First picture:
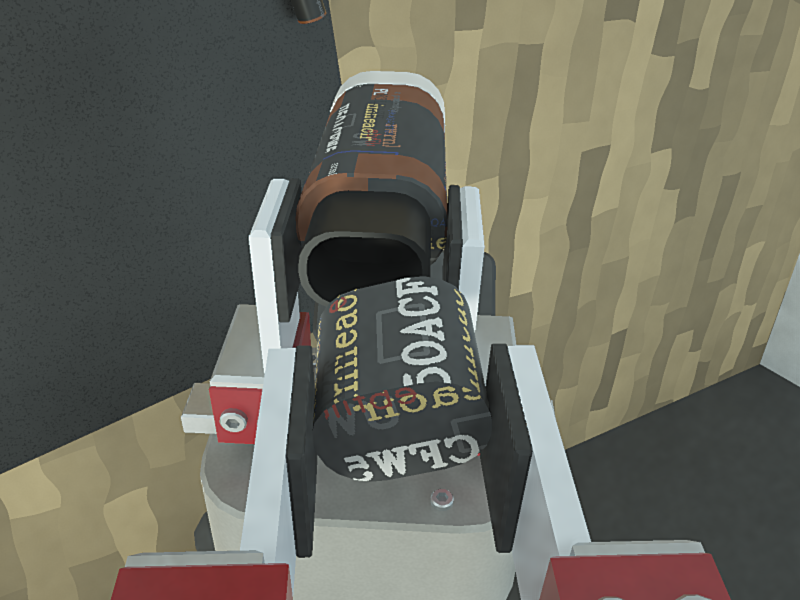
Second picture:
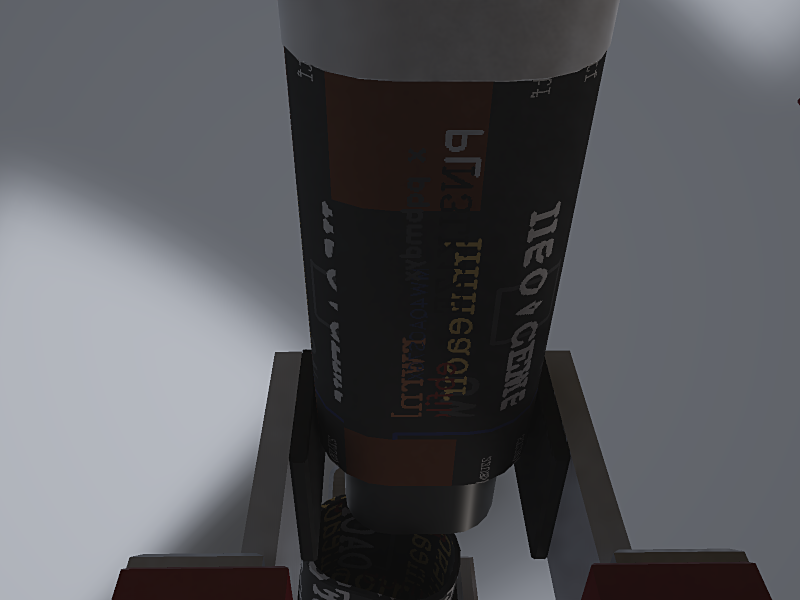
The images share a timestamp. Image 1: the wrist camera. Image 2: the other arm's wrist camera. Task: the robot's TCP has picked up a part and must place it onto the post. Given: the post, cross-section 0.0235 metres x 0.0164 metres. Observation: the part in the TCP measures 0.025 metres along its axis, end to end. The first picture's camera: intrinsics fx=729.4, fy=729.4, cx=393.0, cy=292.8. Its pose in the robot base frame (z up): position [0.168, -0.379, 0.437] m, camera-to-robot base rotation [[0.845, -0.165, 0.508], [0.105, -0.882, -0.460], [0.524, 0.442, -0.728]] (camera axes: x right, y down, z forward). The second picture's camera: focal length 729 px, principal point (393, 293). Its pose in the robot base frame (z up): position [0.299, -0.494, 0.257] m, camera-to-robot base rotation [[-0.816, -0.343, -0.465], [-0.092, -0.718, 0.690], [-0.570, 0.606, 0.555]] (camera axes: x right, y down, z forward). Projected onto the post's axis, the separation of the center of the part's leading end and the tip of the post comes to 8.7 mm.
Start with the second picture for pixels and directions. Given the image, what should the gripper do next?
Tilt the part's tail end 4.9 degrees to the right and 5.0 degrees further from the camera, pivoting on its leading end. Roll it 15.4 degrees clockwise, as seen from its tail end. Move the part 0.0058 m to the right and 0.0052 m further from the camera. Then guide it straight on.
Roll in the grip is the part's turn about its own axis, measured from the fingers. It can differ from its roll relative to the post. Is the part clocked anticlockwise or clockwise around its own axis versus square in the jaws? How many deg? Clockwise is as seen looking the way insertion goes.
15.4 degrees anticlockwise
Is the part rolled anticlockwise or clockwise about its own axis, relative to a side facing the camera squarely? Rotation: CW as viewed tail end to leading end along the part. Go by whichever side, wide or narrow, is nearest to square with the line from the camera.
anticlockwise
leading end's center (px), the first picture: (395, 325)
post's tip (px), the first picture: (364, 272)
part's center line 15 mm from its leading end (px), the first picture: (399, 387)
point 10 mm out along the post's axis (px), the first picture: (359, 303)
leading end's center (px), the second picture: (381, 545)
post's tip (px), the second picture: (418, 488)
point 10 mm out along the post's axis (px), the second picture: (417, 522)
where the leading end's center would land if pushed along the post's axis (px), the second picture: (381, 515)
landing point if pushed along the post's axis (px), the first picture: (397, 297)
